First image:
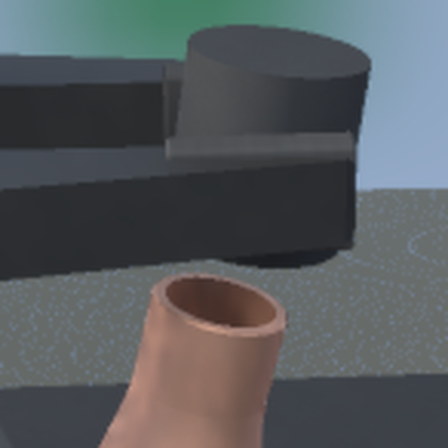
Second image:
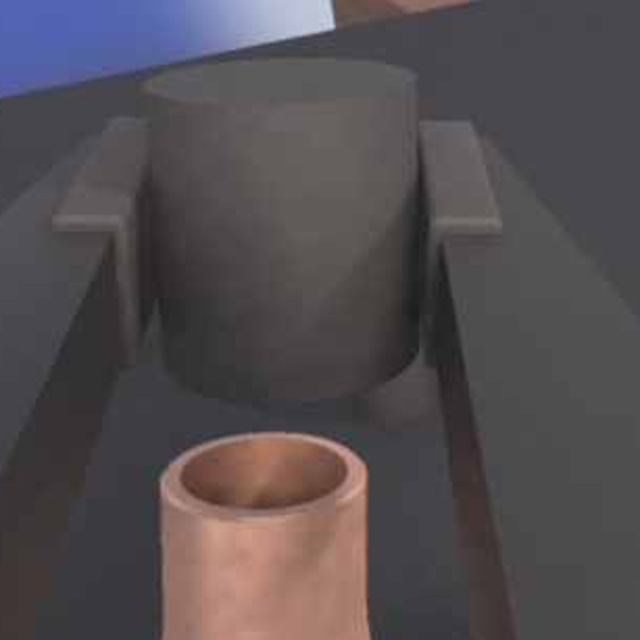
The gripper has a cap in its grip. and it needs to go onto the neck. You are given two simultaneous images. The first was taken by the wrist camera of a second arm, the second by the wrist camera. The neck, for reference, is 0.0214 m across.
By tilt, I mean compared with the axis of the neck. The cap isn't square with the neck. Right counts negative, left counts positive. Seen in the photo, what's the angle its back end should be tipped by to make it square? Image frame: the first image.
-5°
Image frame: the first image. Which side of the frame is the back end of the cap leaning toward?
Left
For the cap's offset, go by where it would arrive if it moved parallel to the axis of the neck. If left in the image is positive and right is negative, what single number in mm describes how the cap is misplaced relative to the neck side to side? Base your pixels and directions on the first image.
-2.2 mm
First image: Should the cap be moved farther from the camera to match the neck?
Yes
